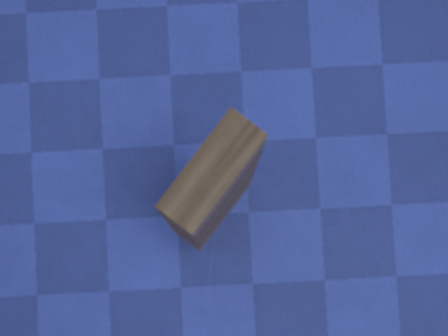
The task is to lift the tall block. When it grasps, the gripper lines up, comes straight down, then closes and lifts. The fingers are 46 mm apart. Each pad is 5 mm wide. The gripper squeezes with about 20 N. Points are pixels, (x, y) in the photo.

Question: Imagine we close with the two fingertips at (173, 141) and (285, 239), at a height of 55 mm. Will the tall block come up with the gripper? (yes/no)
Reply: yes
